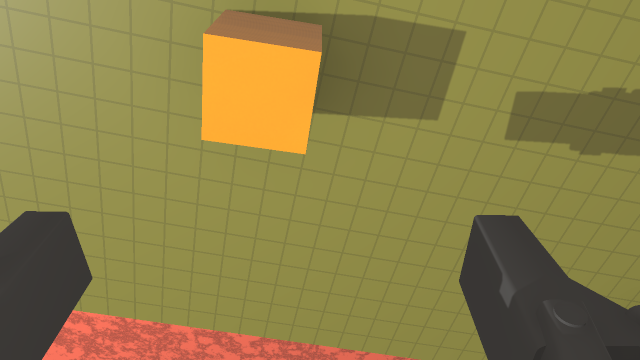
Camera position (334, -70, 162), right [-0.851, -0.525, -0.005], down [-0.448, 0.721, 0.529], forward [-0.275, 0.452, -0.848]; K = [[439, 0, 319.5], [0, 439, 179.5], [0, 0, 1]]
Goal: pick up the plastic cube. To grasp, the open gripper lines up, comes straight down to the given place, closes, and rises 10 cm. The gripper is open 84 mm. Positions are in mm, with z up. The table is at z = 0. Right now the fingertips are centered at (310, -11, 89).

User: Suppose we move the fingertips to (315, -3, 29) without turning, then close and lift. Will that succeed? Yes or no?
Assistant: Yes

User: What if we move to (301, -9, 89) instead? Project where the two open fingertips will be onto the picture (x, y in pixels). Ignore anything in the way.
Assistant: (120, 269) and (491, 272)

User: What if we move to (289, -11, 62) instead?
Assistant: (198, 213) and (494, 216)

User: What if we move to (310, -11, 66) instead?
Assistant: (121, 190) and (442, 193)

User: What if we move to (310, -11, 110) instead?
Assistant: (26, 325) and (499, 330)

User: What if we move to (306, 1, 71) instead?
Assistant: (116, 236) and (430, 239)

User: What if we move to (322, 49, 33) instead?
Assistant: (73, 240) and (294, 242)

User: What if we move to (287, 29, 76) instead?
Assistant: (141, 337) and (423, 340)
